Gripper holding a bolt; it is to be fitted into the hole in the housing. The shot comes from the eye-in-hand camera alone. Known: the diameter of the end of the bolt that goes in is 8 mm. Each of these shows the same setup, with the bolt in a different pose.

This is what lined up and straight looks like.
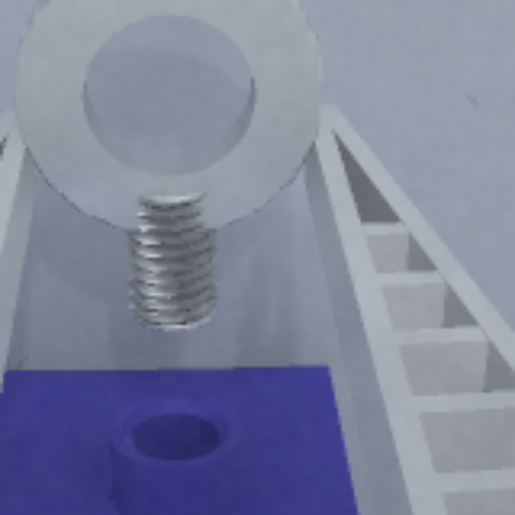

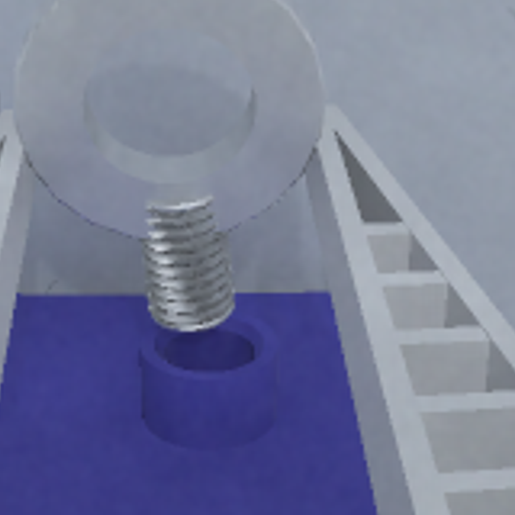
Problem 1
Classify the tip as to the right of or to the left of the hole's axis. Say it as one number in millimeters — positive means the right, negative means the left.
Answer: -1.5
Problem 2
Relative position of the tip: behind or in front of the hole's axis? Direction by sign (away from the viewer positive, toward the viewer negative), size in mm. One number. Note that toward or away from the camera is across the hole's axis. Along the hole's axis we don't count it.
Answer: 1.4
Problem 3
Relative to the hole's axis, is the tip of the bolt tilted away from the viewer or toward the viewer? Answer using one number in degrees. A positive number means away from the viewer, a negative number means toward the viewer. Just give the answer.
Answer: 5
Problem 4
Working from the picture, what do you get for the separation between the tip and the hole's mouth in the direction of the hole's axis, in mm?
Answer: 2.8 mm

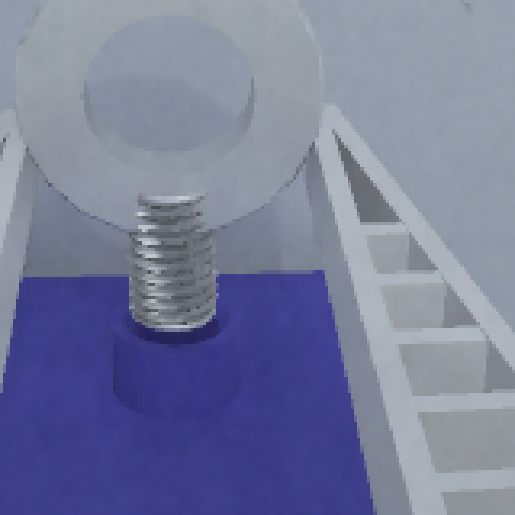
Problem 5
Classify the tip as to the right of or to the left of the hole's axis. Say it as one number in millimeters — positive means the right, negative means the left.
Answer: -0.3
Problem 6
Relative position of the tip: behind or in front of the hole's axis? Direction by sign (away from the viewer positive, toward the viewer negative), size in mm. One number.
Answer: -6.8
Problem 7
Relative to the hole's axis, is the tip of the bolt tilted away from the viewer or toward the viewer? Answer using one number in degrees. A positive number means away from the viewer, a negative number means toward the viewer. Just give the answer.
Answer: 0
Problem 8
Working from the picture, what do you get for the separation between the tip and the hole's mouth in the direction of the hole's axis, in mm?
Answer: 4.7 mm
